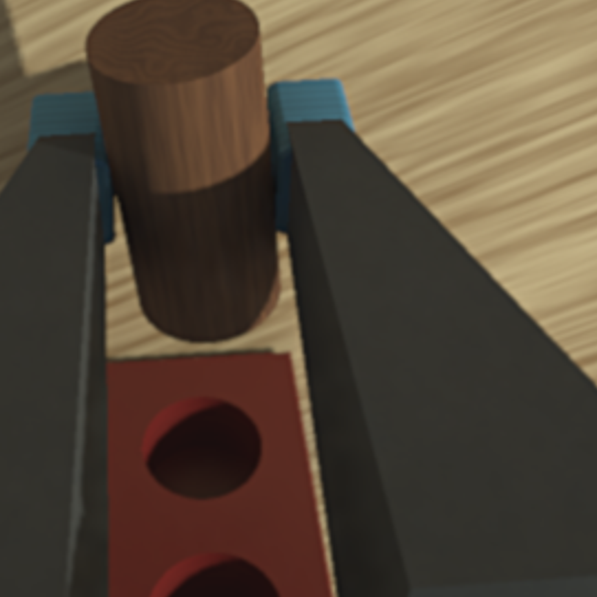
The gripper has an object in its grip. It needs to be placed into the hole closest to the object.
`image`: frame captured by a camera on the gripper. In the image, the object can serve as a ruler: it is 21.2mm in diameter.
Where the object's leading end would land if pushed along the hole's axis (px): (214, 471)
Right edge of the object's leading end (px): (281, 281)
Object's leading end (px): (209, 287)
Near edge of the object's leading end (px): (211, 343)
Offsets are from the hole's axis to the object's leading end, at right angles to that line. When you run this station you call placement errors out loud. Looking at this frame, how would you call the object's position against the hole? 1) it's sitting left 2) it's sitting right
2
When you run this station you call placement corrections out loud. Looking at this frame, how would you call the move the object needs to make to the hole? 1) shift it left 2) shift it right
1
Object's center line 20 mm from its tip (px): (194, 184)
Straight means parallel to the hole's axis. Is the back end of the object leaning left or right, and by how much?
Left, 5°
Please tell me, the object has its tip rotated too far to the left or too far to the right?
Too far to the right.
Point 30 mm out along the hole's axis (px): (198, 332)
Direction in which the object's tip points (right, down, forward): [0.11, 0.79, 0.61]
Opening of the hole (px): (202, 445)
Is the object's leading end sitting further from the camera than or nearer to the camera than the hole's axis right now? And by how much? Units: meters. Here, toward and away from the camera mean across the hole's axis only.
0.0053 m nearer
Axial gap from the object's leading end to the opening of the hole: 0.0456 m
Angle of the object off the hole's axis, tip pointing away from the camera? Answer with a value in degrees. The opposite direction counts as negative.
1
